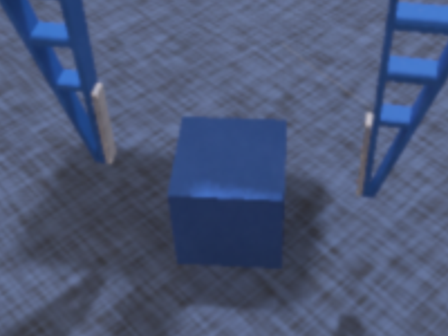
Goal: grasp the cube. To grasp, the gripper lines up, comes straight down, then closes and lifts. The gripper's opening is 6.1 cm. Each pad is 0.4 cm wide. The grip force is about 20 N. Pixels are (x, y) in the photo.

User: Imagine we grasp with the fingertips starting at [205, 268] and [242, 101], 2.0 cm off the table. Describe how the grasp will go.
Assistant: It's held firmly, and lifts cleanly.
